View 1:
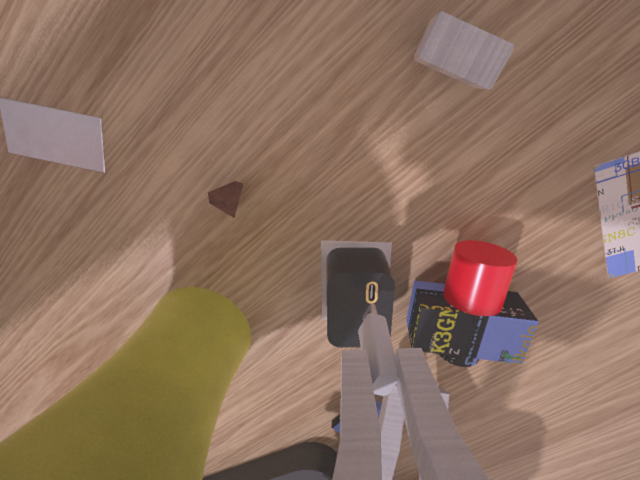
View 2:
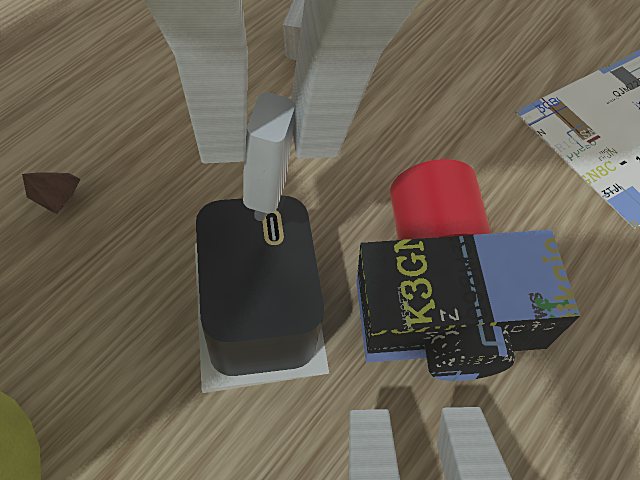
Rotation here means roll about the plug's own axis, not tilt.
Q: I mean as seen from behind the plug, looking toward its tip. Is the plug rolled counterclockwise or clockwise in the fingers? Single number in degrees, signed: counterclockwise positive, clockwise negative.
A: -22
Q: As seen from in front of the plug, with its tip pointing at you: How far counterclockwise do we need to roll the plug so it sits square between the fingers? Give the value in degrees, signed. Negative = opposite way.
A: -22
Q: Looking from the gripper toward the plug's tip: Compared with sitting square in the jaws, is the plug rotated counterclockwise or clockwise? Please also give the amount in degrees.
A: clockwise, 22°
